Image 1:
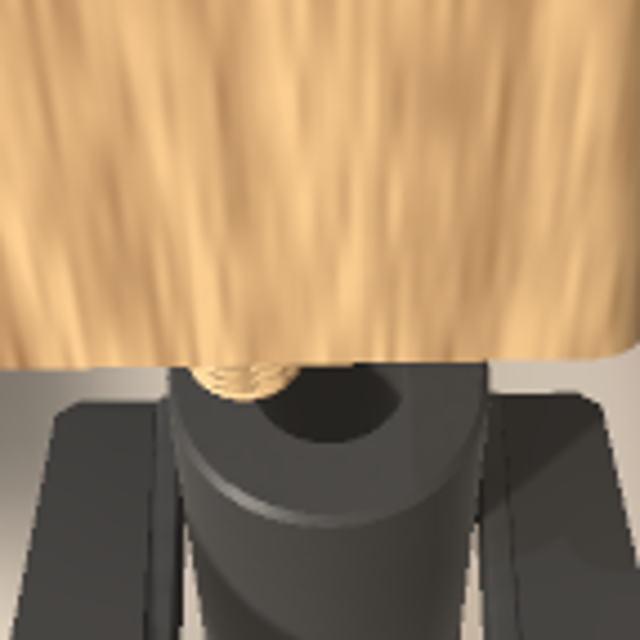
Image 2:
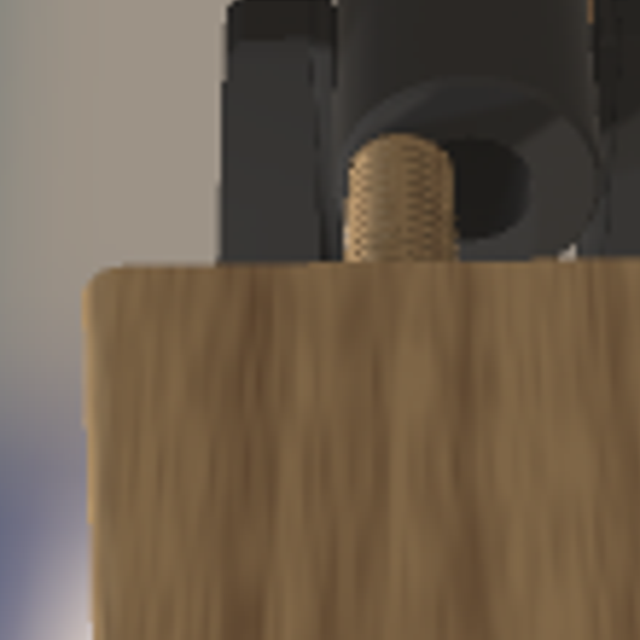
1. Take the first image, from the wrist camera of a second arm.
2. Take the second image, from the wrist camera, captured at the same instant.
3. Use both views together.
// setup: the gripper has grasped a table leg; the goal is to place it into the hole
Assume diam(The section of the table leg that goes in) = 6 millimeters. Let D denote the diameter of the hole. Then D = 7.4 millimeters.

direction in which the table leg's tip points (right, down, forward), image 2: [-0.01, -0.78, 0.62]
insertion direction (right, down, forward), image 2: [-0.01, -0.78, 0.62]
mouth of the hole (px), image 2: (468, 190)
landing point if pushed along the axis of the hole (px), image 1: (246, 348)
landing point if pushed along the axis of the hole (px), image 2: (400, 172)
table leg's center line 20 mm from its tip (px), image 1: (224, 82)
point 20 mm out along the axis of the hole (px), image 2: (479, 446)
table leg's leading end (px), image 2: (400, 174)
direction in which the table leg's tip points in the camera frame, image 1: [-0.01, 0.62, 0.79]
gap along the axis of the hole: 0.1 mm
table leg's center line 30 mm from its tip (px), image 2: (405, 579)
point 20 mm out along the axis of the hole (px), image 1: (325, 111)
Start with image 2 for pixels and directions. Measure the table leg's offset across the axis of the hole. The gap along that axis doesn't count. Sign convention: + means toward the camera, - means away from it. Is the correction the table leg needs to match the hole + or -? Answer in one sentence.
The correction is -.
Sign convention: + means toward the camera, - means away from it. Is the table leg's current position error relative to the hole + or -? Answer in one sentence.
The error is +.
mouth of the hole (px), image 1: (328, 372)
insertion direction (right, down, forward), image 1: [-0.01, 0.62, 0.79]
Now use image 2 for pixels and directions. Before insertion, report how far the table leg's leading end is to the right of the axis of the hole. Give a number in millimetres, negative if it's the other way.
-3.8
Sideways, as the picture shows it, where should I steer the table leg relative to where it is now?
Further right
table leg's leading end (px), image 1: (246, 347)
